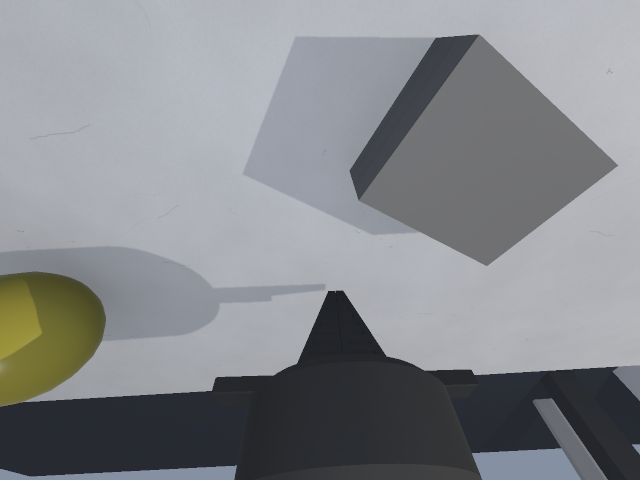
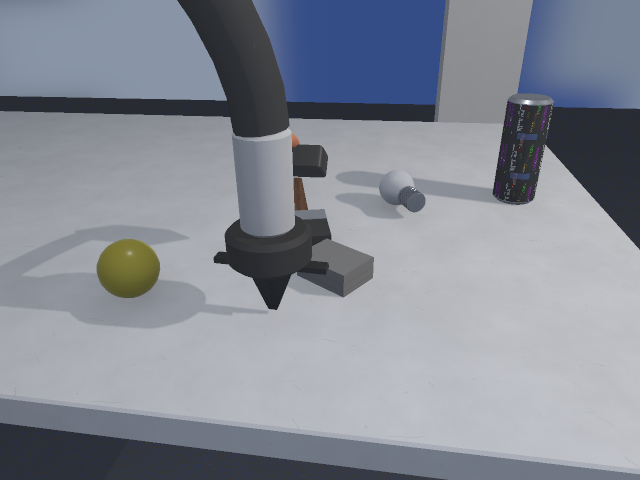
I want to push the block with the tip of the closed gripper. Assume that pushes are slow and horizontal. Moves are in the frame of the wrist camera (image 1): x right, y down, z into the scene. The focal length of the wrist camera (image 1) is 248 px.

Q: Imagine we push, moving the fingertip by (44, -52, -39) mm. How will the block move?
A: It slides, and turns counterclockwise by about 30° (seen from above).

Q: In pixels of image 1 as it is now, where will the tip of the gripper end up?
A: (460, 175)

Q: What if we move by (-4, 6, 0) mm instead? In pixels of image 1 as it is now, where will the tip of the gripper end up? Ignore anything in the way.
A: (328, 305)

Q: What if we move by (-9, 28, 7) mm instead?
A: (319, 341)
